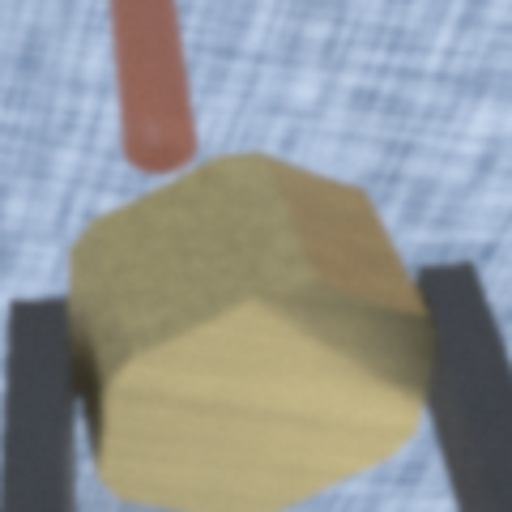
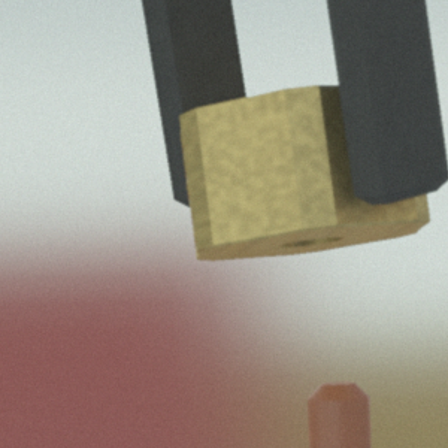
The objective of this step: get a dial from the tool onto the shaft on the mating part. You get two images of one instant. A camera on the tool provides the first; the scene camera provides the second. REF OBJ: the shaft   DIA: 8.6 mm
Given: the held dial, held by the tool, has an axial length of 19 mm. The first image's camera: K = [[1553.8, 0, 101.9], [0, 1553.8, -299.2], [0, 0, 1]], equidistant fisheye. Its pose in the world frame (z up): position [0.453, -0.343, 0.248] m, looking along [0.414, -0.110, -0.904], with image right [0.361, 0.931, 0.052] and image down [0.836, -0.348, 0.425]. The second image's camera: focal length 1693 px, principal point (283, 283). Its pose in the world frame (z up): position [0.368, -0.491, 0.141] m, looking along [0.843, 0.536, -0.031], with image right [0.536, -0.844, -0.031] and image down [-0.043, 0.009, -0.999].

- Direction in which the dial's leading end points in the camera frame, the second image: [0.13, 0.99, -0.07]
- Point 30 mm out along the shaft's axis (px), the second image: (331, 163)
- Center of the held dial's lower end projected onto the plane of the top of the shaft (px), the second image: (315, 381)
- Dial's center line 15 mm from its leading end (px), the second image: (297, 135)
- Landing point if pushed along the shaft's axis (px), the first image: (201, 153)
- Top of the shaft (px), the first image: (162, 159)

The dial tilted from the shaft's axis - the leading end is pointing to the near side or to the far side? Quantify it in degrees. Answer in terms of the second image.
Near side, 6°

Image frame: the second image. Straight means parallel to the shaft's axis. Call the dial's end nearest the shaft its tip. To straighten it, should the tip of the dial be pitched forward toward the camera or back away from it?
The tip should be pitched back away from the camera.
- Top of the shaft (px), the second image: (338, 383)

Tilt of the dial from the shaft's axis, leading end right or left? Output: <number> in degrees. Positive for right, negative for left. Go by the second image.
6
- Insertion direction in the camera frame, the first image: [-0.05, -0.43, 0.90]
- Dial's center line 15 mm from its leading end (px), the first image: (260, 385)
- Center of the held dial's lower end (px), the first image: (221, 278)

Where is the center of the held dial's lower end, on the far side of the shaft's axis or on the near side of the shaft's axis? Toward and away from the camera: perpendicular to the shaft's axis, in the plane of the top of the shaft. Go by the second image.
Far side

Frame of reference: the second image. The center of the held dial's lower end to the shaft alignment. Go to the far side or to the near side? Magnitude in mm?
Near side, 3.0 mm
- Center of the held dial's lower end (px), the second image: (311, 242)
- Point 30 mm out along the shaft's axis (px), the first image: (187, 363)

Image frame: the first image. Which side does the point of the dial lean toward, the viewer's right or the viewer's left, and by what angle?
The viewer's left, 8°

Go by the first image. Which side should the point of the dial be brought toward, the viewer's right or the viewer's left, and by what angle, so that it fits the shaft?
The viewer's right, 8°
